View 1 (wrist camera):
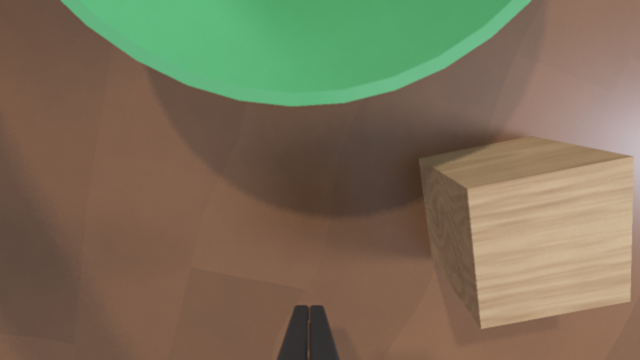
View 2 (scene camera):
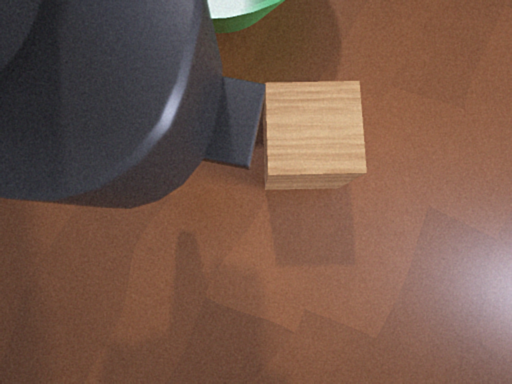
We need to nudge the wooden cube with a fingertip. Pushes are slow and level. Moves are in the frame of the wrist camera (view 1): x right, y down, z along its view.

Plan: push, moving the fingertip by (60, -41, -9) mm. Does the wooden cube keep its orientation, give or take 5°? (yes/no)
no

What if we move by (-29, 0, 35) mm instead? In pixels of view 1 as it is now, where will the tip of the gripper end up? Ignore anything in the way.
(249, 284)

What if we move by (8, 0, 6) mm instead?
(329, 306)

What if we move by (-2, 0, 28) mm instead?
(306, 289)
